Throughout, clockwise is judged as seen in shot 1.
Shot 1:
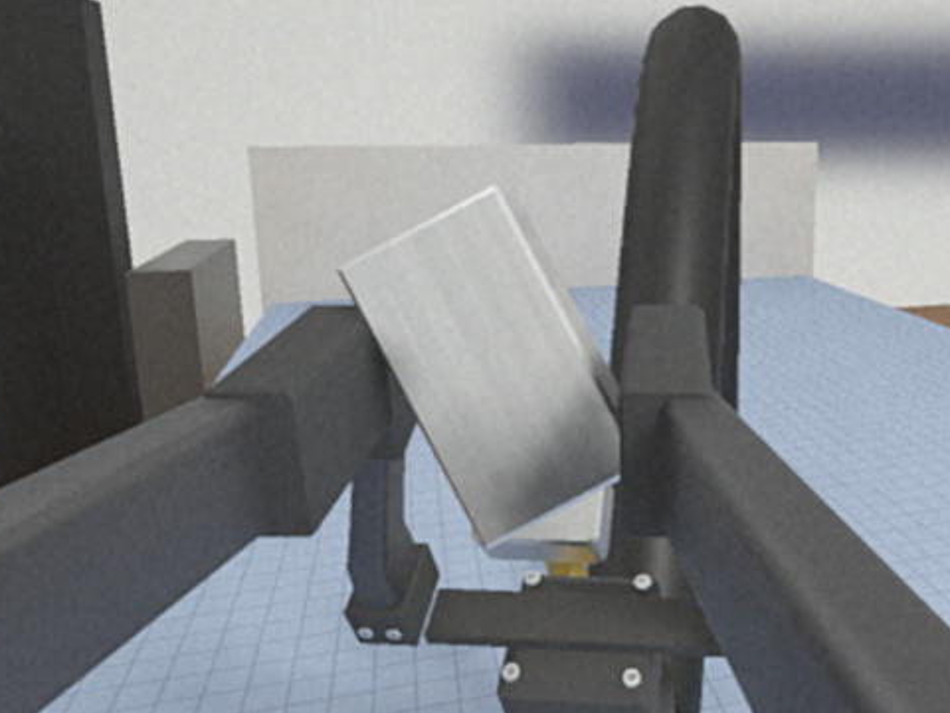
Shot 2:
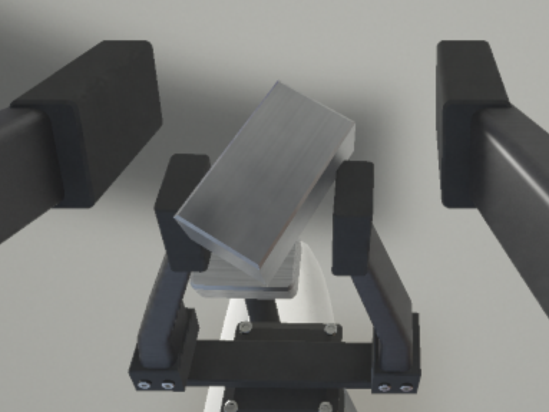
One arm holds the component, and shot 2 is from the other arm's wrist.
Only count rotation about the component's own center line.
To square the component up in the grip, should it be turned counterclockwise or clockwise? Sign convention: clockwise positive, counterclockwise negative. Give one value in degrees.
+28
